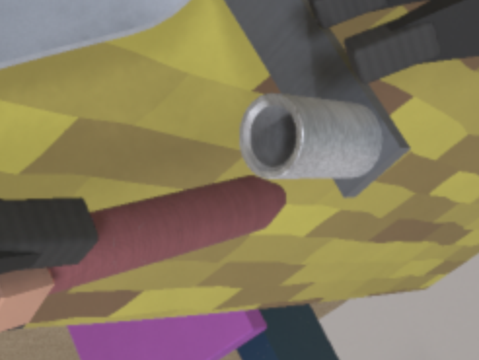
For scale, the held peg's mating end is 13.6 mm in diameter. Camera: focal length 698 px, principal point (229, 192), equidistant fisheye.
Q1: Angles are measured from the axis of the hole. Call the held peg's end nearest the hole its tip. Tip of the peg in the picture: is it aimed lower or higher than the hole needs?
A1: higher
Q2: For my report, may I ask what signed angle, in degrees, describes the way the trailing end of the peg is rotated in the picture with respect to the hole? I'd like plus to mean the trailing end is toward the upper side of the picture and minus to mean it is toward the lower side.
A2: -9°
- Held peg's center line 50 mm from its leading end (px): (109, 241)
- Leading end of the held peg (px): (276, 196)
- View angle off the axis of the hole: 42°
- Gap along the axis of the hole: 7.8 mm
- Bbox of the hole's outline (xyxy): [246, 104, 293, 167]
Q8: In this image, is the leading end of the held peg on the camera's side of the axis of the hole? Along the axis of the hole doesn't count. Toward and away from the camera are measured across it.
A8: Yes
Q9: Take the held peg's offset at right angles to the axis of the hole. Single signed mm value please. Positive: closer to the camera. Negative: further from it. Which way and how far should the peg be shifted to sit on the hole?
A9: -9.6
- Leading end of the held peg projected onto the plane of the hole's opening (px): (296, 195)
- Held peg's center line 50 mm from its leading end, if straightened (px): (111, 204)
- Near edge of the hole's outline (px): (293, 135)
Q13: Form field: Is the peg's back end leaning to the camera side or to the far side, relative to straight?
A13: The back end leans 2° to the far side.
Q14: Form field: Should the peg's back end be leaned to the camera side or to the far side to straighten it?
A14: The back end should be leaned 2° to the camera side.
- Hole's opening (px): (269, 135)
